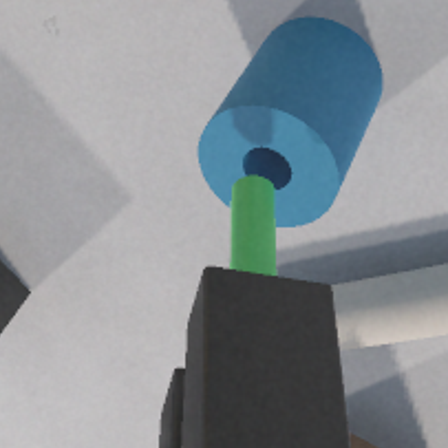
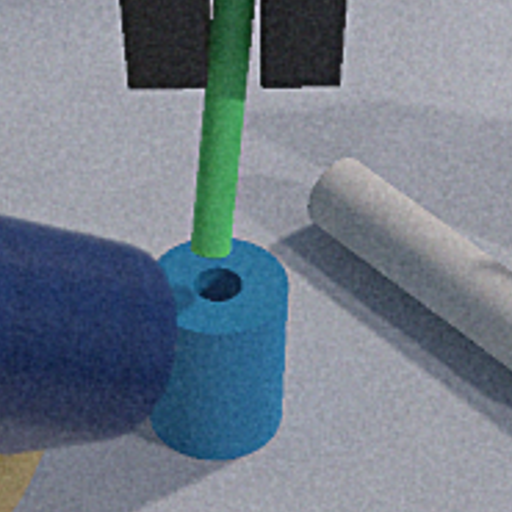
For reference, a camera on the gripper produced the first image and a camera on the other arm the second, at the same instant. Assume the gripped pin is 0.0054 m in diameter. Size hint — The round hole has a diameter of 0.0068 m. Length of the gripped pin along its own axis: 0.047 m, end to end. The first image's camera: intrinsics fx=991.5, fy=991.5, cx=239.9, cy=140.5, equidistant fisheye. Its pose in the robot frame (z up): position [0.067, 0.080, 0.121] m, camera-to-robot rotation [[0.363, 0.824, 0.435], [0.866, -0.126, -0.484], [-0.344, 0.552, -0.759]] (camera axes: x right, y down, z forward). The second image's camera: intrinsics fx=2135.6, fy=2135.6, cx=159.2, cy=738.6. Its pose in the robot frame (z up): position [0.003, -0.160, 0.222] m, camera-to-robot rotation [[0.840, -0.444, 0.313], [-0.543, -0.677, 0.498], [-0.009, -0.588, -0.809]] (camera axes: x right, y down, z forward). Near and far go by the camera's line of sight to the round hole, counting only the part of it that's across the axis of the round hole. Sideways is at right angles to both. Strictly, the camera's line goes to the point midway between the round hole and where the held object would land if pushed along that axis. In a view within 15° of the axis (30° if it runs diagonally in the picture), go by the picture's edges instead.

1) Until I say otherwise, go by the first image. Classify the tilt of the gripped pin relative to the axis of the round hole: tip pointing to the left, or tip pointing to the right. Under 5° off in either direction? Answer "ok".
left

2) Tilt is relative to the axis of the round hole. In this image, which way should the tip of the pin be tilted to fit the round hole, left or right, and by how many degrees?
Right, 21 degrees

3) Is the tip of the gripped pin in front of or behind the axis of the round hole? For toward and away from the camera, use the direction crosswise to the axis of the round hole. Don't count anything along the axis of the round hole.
in front
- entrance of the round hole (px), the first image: [266, 168]
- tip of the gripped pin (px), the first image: [252, 188]
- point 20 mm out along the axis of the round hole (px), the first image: [210, 269]
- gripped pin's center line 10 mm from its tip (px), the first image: [253, 251]
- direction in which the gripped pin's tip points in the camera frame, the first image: [0.01, -0.70, 0.71]
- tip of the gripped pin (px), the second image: [210, 252]
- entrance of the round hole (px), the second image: [217, 284]
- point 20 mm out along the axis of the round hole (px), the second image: [219, 165]
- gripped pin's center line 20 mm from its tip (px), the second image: [224, 102]
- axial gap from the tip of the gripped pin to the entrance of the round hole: 5.8 mm
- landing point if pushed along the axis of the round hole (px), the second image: [209, 284]
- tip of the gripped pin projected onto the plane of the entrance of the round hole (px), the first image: [267, 162]
